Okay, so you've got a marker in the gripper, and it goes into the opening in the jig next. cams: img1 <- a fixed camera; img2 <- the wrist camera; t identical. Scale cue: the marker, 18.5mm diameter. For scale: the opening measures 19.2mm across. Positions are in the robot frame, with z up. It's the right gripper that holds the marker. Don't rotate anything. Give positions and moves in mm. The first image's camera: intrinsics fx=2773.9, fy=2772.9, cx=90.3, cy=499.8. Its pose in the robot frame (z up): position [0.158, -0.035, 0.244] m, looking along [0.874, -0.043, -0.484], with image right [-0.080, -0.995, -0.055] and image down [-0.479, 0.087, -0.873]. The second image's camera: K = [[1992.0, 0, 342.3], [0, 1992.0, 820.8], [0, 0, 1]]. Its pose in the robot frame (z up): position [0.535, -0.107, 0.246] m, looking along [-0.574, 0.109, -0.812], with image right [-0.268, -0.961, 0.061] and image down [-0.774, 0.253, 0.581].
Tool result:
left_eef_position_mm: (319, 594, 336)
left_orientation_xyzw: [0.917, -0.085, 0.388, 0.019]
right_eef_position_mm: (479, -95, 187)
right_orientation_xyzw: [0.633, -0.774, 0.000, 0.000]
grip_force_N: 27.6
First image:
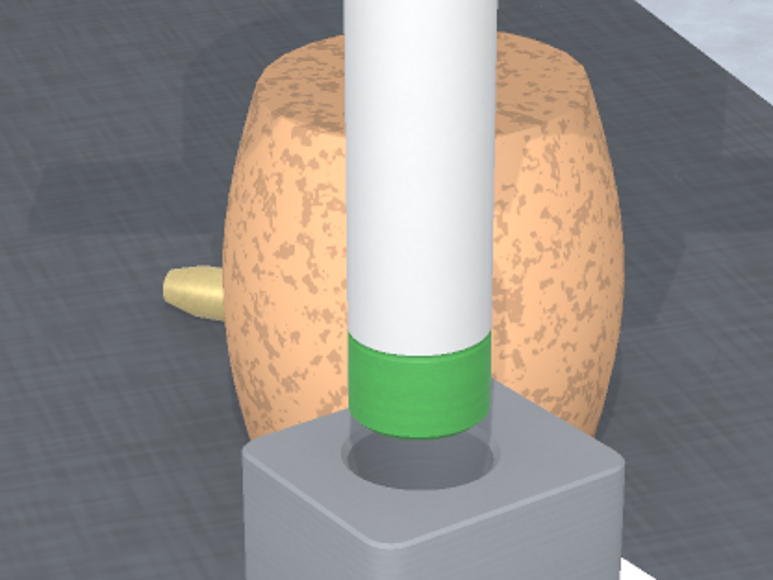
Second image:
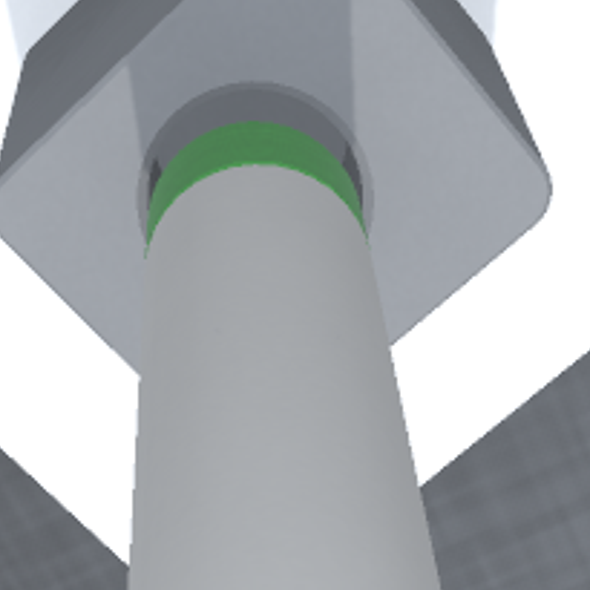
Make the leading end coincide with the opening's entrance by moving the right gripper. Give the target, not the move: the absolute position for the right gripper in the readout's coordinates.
(479, -95, 181)
